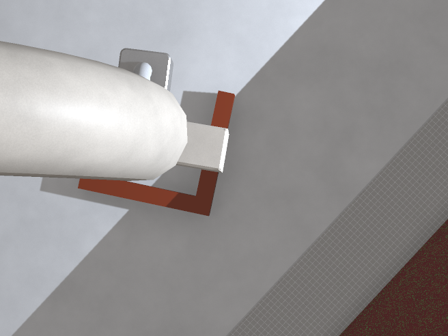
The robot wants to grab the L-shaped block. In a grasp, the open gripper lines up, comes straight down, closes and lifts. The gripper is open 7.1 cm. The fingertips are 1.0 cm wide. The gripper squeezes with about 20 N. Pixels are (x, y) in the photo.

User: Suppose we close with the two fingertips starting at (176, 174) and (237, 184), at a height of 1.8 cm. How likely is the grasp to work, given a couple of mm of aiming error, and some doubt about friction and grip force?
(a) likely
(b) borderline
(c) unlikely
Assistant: a
